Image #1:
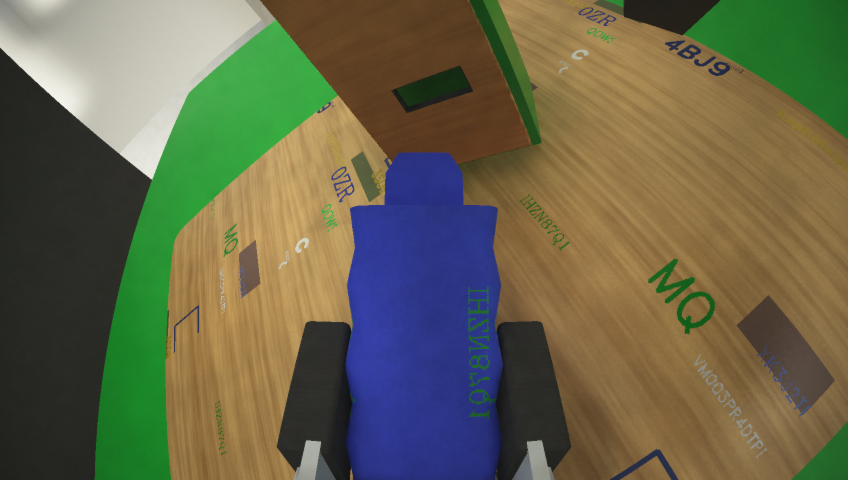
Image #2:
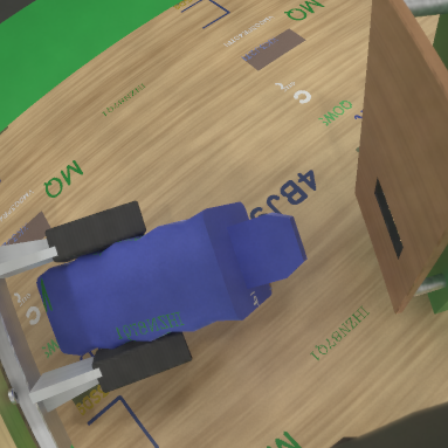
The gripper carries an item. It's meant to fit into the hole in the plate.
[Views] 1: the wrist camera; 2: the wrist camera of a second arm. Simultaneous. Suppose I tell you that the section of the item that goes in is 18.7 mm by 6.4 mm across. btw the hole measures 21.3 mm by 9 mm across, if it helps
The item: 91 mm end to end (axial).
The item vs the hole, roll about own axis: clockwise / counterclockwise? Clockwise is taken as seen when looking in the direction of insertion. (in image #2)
clockwise

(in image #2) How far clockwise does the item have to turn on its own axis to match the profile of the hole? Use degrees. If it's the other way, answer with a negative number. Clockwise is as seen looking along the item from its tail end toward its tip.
-27

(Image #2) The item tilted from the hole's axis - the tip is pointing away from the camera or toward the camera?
toward

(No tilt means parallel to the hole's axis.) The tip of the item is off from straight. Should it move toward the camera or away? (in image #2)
away

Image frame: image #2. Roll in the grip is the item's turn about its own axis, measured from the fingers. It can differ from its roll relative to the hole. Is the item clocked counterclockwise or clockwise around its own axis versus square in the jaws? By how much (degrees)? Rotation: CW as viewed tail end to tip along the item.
0 degrees

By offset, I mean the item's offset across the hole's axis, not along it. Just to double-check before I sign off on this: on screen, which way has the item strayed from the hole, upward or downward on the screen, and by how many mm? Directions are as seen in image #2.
Upward, 1 mm

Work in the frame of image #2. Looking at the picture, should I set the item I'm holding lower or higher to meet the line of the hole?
lower

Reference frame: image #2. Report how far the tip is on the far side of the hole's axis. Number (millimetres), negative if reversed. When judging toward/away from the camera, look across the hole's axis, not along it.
2

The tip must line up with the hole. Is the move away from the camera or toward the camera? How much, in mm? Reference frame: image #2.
toward, 2 mm

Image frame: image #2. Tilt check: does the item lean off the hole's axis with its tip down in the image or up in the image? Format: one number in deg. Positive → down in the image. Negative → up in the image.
-3

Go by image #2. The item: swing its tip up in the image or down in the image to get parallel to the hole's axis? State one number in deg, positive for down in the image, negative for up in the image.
3
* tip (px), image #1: (424, 156)
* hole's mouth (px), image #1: (432, 90)
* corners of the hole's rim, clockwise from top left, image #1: (393, 91), (459, 67), (471, 90), (407, 111)
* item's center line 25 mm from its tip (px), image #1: (424, 252)
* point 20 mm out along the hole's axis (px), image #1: (427, 136)
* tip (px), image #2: (298, 238)
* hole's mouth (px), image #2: (388, 218)
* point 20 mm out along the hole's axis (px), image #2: (319, 235)
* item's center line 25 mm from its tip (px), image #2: (221, 262)
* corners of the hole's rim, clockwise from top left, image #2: (377, 178), (402, 246), (397, 257), (374, 193)
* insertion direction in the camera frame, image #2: [0.97, -0.24, 0.07]
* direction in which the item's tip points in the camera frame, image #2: [0.92, -0.29, -0.25]
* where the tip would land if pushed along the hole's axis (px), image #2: (386, 216)
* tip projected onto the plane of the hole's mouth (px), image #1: (430, 95)
